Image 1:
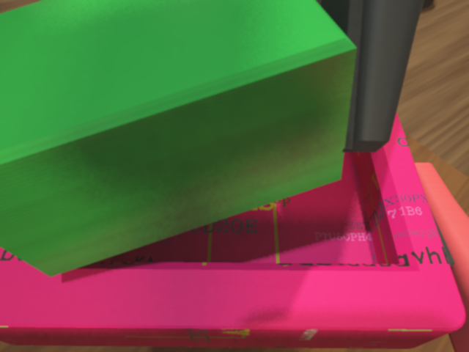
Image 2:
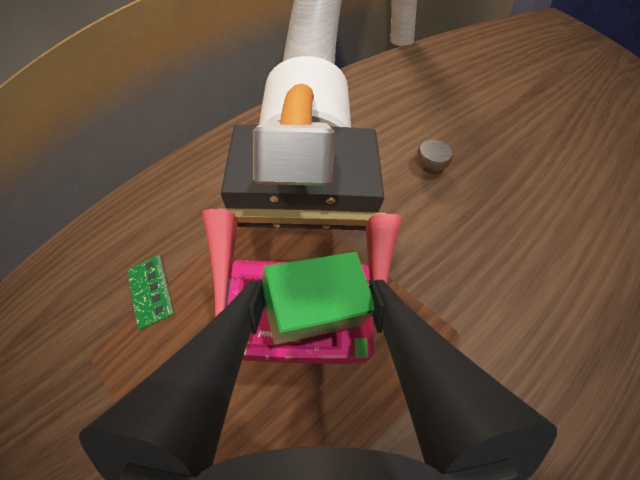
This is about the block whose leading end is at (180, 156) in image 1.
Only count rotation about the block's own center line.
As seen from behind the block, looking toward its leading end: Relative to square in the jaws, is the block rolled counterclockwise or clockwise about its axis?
counterclockwise

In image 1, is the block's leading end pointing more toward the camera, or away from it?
away
